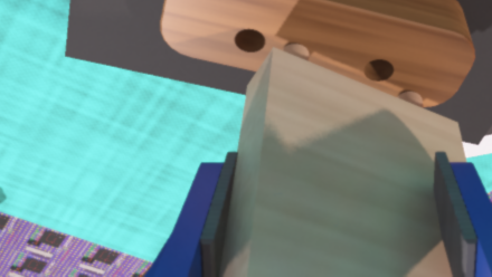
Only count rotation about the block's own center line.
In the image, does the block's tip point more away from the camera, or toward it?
away

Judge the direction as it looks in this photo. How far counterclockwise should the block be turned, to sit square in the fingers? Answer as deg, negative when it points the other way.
+29

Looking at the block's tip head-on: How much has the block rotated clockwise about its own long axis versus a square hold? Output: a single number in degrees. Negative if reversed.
-29
